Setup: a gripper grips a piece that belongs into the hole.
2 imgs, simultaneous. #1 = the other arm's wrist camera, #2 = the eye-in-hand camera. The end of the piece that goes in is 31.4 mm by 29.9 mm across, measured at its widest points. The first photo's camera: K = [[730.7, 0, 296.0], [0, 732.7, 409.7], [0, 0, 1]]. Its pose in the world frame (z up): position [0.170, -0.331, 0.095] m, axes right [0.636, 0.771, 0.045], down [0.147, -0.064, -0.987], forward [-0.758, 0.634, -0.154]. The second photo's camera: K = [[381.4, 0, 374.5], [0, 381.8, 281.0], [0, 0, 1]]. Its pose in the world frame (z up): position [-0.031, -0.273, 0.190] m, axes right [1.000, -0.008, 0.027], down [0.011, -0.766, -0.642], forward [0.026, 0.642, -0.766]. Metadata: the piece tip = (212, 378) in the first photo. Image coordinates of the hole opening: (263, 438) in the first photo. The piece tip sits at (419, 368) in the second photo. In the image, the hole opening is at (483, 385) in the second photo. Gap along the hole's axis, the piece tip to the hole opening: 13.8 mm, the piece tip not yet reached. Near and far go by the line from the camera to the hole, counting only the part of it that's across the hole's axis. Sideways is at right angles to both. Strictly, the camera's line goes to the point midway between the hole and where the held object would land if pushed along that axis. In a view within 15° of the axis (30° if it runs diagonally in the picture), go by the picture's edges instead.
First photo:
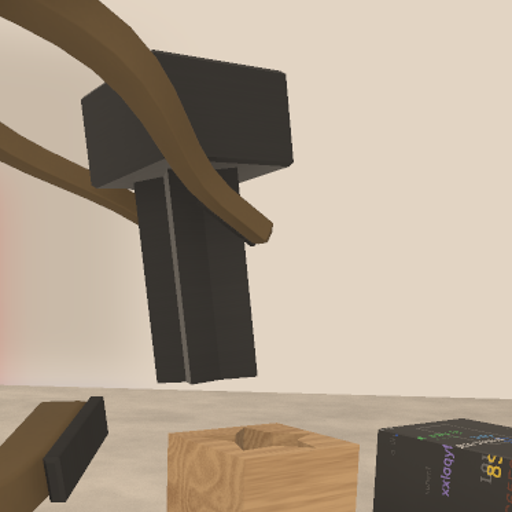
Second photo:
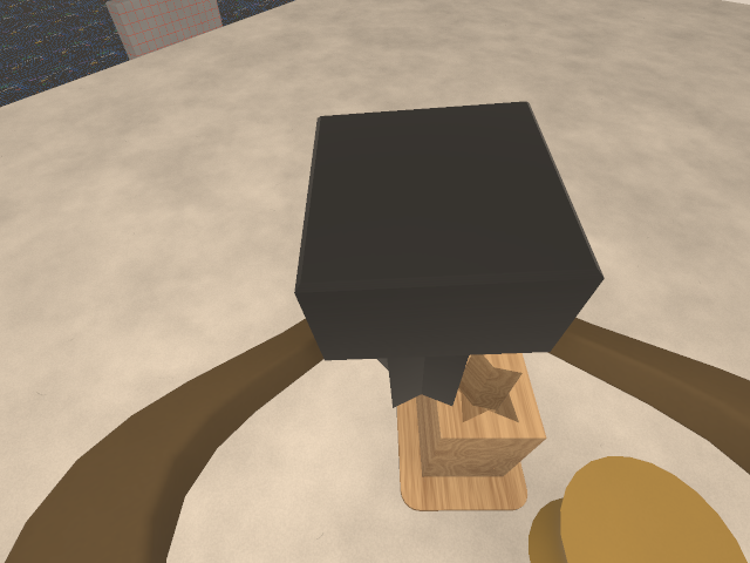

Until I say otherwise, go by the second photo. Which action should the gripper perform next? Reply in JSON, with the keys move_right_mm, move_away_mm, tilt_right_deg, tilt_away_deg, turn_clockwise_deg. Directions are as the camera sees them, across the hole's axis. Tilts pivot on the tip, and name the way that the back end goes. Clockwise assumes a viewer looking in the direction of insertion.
{"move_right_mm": 22.8, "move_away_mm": 11.9, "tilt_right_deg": 3, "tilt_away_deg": 7, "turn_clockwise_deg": 0}
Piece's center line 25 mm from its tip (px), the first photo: (203, 293)
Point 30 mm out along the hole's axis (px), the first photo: (267, 328)
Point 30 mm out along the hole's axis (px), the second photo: (506, 344)
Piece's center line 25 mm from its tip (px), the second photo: (421, 335)
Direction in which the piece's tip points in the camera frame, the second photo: [0.07, 0.57, 0.82]
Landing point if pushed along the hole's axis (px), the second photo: (415, 385)
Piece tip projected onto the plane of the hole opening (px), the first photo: (211, 423)

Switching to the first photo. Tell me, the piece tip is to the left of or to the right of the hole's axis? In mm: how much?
14.9 mm left

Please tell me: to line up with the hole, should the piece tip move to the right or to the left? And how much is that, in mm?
14.9 mm right
